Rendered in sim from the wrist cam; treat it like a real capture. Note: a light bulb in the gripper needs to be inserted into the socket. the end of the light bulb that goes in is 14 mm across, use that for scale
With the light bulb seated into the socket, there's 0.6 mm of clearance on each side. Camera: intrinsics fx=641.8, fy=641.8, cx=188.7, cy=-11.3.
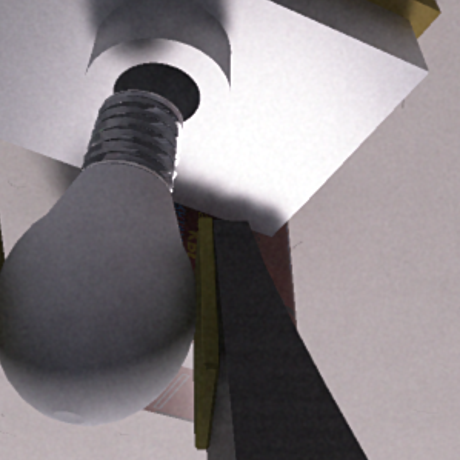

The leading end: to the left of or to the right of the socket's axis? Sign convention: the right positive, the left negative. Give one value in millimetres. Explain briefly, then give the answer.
Leading end at [142, 117], socket at [156, 96]
Gap along the axis ≈ 7.7 mm
Pushed straight in, it lands at [147, 84]
Its miss has a component of 11.0 px to the left
Scale that way ≈ 5.87 px/mm
Offset = 11.0 / 5.87 = 1.9 mm
Answer: -1.9

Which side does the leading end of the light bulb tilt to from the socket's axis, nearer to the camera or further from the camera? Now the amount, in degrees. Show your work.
If it were straight, the light bulb would be seen about 46° from end-on
It's seen about 52° from end-on
Its back end leans 52 - 46 = 6° further from the camera, so its leading end points nearer to the camera
Answer: Nearer, 6°

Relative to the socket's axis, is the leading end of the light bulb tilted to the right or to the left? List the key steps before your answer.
Leading end at [142, 117]
30 mm back along its center line: [96, 306]
If it were straight, that would be at [113, 297]
The difference has a component of 15.8 px to the left
At about 8.21 px/mm, that's 15.8 / 8.21 = 1.9 mm
Its back end leans asin(1.9 / 30) = 4° that way, so its leading end points to the right
Answer: Right

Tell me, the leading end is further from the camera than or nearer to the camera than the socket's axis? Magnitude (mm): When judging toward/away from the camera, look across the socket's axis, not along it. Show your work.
Leading end at [142, 117], socket at [156, 96]
Gap along the axis ≈ 7.7 mm
Pushed straight in, it lands at [147, 84]
Its miss has a component of 10.6 px nearer to the camera
Scale that way ≈ 4.32 px/mm
Offset = 10.6 / 4.32 = 2.5 mm
Answer: Nearer, 2.5 mm
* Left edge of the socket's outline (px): [112, 90]
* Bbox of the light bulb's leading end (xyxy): [100, 88, 183, 143]
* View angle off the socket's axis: 44°
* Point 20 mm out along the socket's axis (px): [143, 191]
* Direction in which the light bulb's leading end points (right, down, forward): [0.13, -0.62, 0.77]
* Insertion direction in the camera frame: [0.06, -0.56, 0.83]
